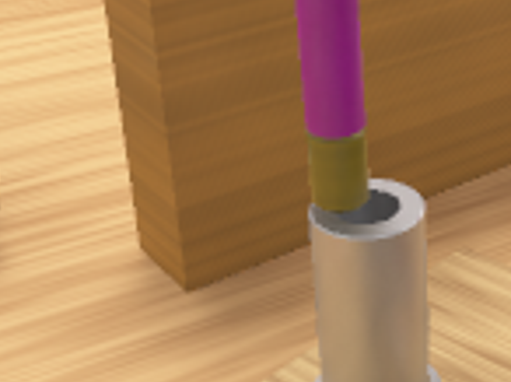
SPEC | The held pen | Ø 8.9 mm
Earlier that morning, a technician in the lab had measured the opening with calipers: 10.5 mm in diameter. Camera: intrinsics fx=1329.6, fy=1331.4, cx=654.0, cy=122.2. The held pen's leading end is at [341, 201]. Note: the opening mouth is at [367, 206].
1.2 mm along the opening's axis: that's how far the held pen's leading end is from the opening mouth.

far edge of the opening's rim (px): [366, 189]
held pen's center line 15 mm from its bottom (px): [335, 116]
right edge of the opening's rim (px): [400, 204]
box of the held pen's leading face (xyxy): [318, 190, 363, 213]
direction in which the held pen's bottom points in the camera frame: [-0.05, 0.88, 0.47]
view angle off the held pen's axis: 59.1°
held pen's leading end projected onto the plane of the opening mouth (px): [341, 208]
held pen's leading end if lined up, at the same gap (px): [367, 200]
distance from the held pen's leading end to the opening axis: 4 mm
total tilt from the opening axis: 0.6°
